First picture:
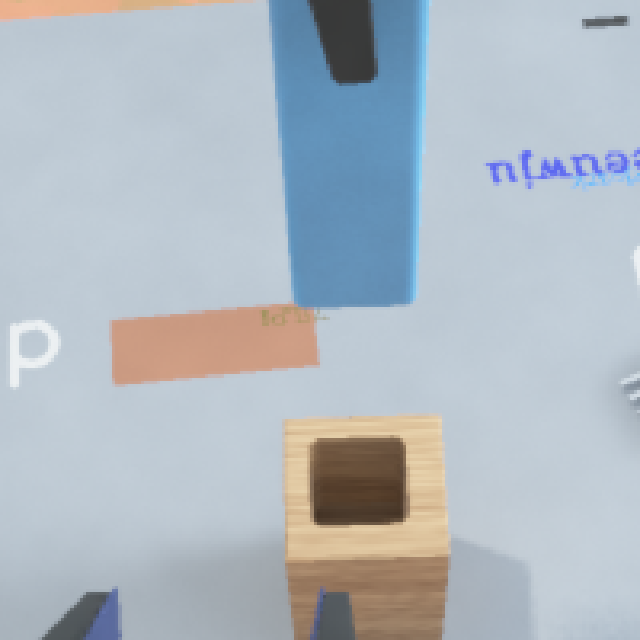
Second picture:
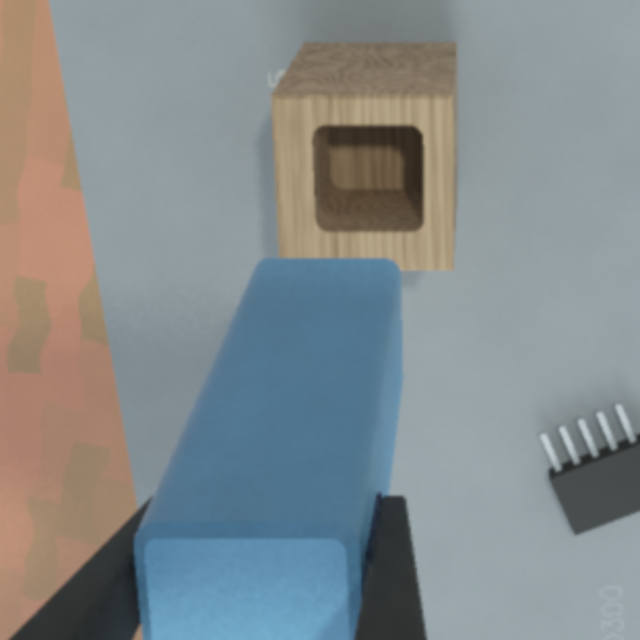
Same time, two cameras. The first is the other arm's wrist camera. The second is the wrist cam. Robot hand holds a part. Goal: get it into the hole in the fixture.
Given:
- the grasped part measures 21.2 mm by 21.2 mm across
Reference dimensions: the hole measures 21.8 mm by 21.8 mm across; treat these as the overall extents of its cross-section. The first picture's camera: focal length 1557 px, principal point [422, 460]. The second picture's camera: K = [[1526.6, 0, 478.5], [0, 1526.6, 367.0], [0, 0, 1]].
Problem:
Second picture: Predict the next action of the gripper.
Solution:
It's lined up and straight, so guide it straight in.
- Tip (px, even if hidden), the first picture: [353, 259]
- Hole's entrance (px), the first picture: [358, 480]
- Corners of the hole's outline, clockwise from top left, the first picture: [308, 439], [405, 435], [410, 523], [310, 527]
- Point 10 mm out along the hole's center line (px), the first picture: [358, 459]
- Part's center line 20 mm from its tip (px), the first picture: [351, 188]
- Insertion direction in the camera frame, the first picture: [-0.03, 0.46, 0.89]
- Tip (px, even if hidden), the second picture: [329, 324]
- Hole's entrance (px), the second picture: [368, 179]
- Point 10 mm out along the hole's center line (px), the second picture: [365, 192]
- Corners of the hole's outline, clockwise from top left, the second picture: [311, 124], [423, 124], [424, 232], [315, 232]
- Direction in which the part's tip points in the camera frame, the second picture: [0.00, -0.37, 0.93]
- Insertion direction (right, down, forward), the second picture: [0.00, -0.37, 0.93]
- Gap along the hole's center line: 84.2 mm
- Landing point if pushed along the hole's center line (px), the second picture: [368, 179]
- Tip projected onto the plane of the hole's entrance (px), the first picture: [358, 480]

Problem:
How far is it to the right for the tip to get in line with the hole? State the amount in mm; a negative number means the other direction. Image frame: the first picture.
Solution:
0.0
